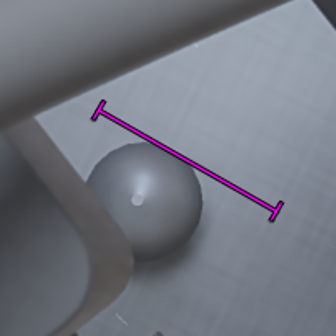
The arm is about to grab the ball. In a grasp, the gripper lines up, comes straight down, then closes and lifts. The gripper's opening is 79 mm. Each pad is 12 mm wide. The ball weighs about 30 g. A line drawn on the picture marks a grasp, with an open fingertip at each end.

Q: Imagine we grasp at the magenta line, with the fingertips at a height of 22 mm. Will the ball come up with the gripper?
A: No.
